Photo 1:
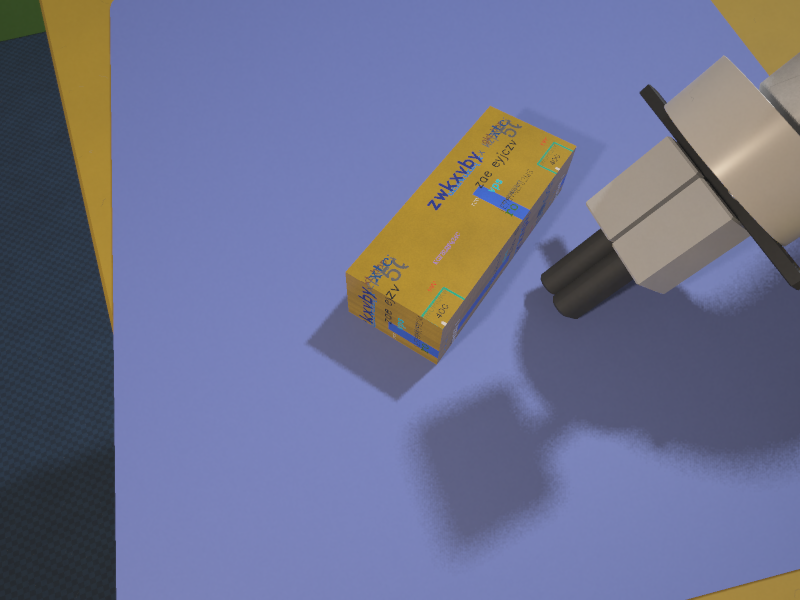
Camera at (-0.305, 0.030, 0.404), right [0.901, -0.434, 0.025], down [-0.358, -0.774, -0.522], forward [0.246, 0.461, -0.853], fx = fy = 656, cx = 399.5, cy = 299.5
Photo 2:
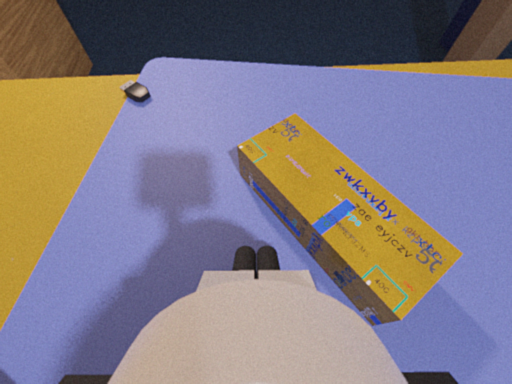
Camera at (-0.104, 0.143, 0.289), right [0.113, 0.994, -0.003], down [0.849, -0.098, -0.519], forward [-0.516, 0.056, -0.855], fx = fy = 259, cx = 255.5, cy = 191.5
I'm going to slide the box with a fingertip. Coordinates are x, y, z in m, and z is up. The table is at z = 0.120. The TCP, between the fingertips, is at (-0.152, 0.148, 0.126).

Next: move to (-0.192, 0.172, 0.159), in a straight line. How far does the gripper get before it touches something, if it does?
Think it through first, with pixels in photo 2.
Path of the gripper's tip: (256, 259) to (287, 174)
Height above the table: 0.006 m to 0.039 m
After 0.026 m, a finger hits the box at (290, 210).
Answer: About 0.026 m
